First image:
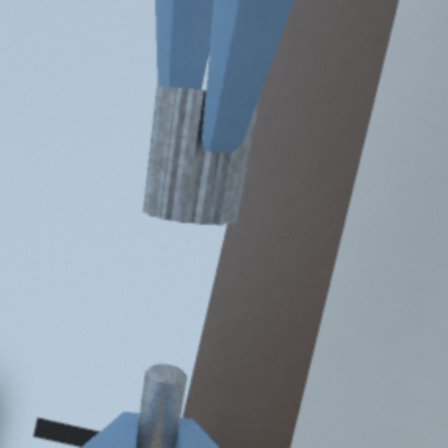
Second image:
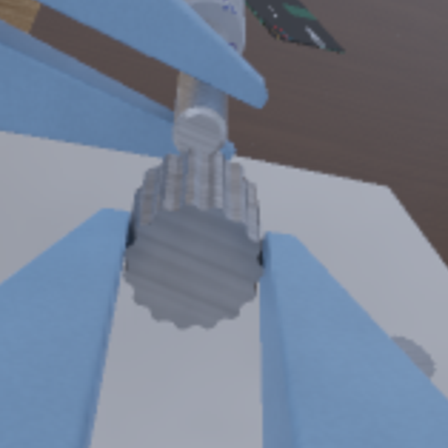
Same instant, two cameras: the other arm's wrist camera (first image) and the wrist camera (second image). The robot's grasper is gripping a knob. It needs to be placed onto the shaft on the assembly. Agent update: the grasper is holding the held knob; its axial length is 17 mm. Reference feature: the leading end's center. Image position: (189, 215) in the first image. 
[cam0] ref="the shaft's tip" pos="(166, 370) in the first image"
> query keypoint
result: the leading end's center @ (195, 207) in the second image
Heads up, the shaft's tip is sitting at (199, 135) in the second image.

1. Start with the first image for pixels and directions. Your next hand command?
It's lined up and straight, so push it straight on.
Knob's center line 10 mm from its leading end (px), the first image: (199, 145)
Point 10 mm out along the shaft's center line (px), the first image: (174, 316)
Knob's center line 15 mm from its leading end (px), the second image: (193, 260)
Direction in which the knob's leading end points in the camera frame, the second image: [0.11, -0.47, 0.88]
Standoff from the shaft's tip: 26.2 mm
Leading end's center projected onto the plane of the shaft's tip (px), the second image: (200, 135)
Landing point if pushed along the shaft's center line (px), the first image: (166, 370)
